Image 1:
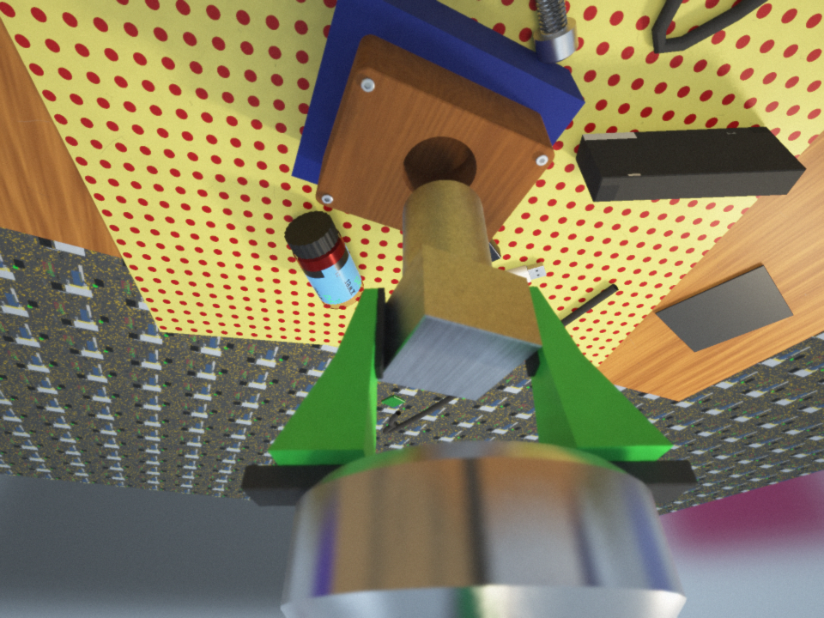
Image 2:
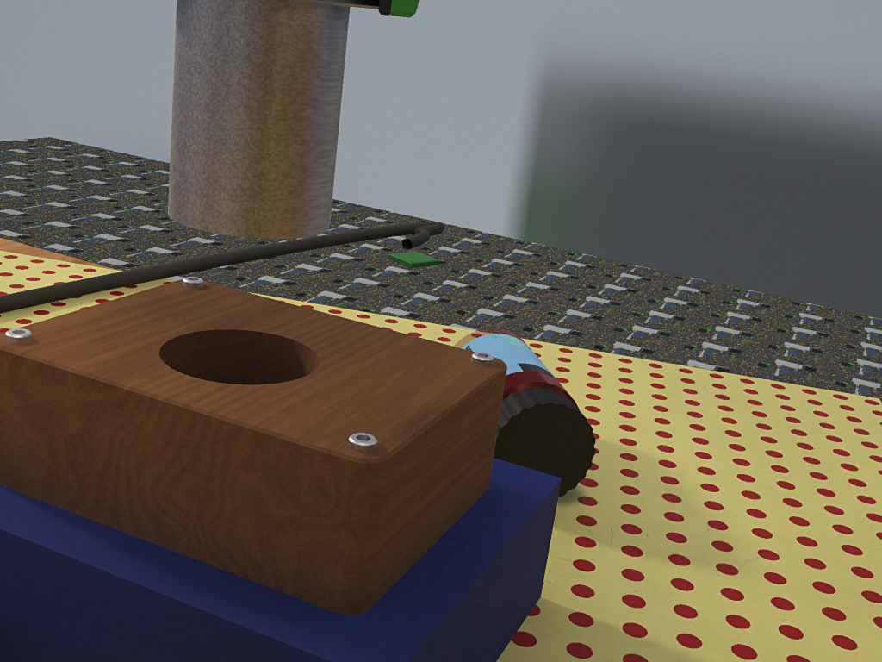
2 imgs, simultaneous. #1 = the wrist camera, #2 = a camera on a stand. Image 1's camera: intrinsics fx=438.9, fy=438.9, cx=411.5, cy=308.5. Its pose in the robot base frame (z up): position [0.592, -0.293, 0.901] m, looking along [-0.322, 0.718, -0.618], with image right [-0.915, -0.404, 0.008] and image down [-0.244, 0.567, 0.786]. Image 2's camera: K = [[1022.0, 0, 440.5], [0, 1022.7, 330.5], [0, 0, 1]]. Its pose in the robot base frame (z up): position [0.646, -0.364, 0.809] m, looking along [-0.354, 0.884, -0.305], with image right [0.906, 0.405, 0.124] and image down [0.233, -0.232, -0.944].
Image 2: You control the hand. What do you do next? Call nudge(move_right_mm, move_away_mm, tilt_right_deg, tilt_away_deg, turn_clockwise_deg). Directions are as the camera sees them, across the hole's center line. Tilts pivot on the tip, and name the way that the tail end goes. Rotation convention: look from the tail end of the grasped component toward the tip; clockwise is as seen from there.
nudge(-0.1, 0.2, 0, 0, 0)
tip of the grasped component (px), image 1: (442, 213)
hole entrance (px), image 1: (439, 170)
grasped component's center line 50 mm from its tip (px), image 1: (450, 313)
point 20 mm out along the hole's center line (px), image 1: (441, 199)
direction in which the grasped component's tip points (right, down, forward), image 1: [-0.01, -0.79, 0.62]
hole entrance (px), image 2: (240, 355)
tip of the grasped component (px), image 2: (250, 218)
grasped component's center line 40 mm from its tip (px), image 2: (264, 10)
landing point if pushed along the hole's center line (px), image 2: (240, 355)
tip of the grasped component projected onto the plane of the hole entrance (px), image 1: (439, 170)

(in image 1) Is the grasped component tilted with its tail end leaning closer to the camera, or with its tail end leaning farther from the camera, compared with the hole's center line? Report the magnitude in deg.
closer, 0.1°
